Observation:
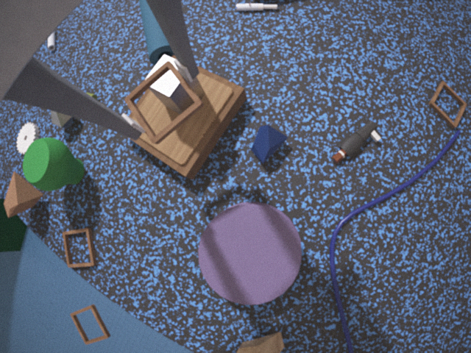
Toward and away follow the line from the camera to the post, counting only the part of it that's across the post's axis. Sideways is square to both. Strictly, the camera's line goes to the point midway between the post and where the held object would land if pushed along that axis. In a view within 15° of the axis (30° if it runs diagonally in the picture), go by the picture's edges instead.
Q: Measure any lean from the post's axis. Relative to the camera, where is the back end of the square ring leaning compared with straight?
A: Toward the camera
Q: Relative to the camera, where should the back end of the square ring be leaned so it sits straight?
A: Away from the camera
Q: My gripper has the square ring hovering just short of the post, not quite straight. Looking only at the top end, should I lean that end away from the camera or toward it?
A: Away from the camera.
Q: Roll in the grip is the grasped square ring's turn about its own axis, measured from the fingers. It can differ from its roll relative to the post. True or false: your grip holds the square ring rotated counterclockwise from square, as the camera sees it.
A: False
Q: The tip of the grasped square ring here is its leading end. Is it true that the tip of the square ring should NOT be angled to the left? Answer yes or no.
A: no
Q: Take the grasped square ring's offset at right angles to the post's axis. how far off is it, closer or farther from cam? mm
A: closer, 26.3 mm
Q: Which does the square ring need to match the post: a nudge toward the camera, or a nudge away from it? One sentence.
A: It needs a nudge away from the camera.
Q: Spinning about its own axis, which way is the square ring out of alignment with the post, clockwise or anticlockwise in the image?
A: It's out clockwise.
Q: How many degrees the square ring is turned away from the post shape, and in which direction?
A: 21° clockwise
